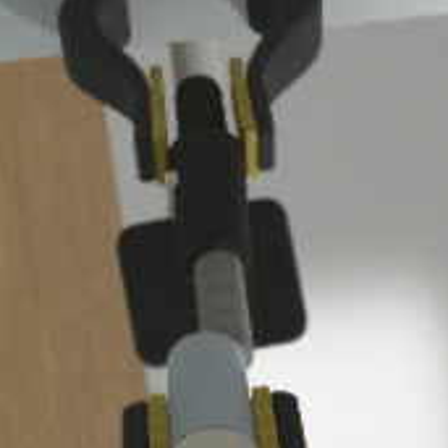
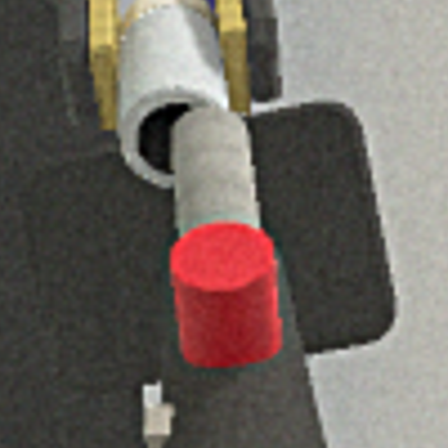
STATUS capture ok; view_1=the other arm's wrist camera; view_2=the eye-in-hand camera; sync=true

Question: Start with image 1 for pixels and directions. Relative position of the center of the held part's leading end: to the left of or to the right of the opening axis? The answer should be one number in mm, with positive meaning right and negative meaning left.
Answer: 2.9

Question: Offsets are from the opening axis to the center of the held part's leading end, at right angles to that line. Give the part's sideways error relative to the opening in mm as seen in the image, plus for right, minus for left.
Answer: +2.9 mm
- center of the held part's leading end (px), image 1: [228, 360]
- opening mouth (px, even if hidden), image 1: [205, 362]
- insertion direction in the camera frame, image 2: [0.03, -0.53, 0.85]
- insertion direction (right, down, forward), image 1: [-0.01, 0.49, -0.87]
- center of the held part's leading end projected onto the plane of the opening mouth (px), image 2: [208, 130]
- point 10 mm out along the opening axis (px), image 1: [202, 320]
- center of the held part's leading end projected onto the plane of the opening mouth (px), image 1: [229, 363]

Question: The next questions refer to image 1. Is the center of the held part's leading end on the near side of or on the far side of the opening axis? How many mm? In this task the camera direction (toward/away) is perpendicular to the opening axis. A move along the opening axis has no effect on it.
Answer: far side, 0.5 mm

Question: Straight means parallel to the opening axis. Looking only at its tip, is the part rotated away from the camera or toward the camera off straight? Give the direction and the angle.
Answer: Away from the camera, 12°

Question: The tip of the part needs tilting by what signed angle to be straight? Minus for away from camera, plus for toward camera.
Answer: +12°
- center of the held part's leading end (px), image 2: [209, 134]
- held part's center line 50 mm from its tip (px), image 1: [203, 142]
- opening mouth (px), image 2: [175, 139]
